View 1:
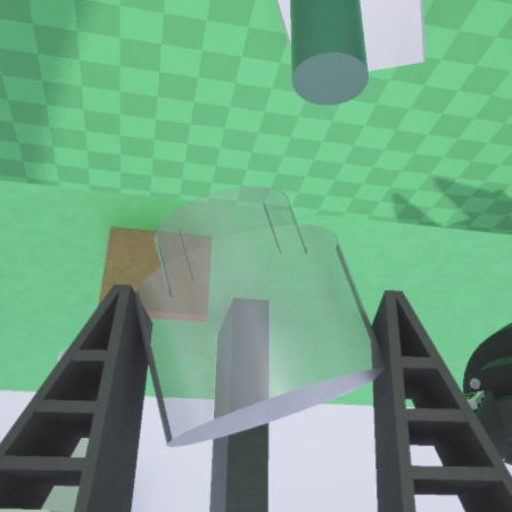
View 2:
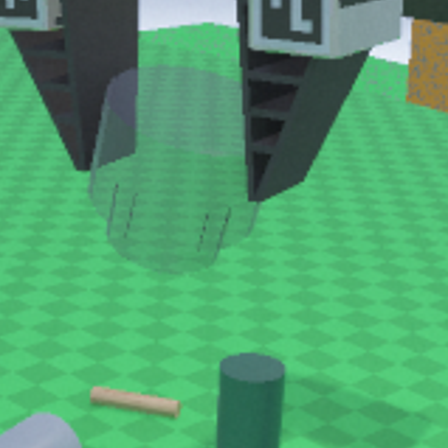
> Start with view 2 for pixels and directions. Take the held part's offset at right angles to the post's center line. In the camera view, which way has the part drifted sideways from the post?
To the left
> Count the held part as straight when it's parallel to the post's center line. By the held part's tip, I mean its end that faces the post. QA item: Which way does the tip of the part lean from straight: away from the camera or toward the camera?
The tip leans 14.8° away from the camera.
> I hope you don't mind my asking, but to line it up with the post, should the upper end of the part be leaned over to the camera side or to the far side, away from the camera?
Far side
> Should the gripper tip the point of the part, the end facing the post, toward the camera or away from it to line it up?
Toward the camera
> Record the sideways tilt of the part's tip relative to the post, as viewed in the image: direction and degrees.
Left, 11.3°
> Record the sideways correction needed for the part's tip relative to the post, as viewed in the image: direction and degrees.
Right, 11.3°
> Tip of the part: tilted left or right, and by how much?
Left by 11.3°
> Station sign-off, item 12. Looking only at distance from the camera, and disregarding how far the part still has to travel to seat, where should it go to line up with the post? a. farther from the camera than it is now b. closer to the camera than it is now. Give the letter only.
b
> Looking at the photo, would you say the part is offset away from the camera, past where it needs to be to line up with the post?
Yes
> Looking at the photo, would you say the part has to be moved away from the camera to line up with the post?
No
